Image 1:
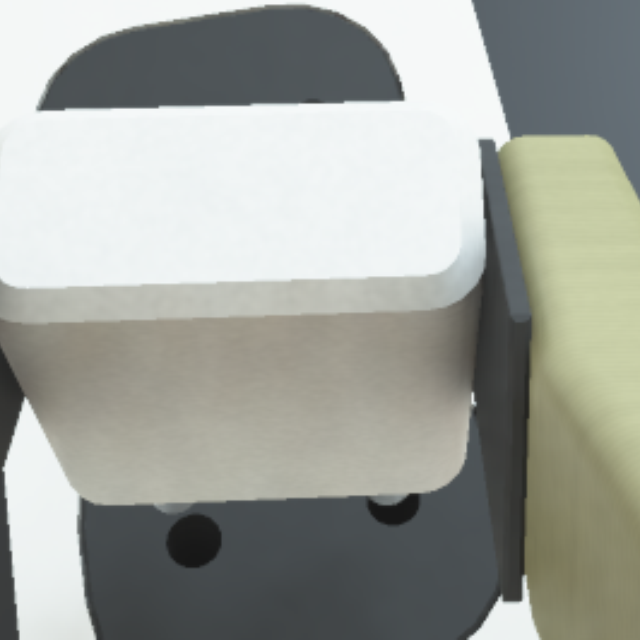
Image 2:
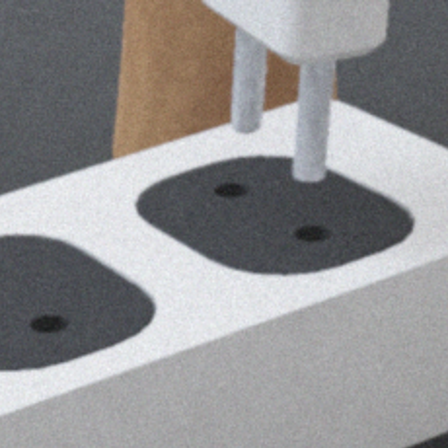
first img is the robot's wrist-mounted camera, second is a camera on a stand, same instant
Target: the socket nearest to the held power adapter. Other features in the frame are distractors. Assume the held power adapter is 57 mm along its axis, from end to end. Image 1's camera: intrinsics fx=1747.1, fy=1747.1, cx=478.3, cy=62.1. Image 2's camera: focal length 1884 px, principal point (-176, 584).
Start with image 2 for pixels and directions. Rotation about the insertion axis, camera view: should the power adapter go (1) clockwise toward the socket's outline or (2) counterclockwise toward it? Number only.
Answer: 2
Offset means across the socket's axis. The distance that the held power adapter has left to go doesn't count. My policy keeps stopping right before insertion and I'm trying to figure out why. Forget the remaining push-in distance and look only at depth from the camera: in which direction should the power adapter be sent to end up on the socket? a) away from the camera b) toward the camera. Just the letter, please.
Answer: a
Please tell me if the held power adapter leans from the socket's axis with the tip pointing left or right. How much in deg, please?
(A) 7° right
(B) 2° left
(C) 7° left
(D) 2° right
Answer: B
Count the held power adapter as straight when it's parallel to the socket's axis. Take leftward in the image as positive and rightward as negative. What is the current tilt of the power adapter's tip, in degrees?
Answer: 2°
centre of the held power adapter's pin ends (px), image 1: (281, 487)
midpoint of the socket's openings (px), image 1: (294, 519)
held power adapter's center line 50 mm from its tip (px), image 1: (237, 245)
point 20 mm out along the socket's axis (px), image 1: (286, 441)
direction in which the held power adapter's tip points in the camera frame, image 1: [-0.04, 0.52, 0.85]
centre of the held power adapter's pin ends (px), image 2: (276, 153)
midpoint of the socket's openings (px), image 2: (271, 211)
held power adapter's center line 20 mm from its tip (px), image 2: (286, 13)
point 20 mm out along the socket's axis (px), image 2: (274, 78)
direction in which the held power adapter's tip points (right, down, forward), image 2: [0.07, 0.81, 0.58]
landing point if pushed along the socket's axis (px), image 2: (274, 213)
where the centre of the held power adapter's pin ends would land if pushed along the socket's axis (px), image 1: (285, 521)
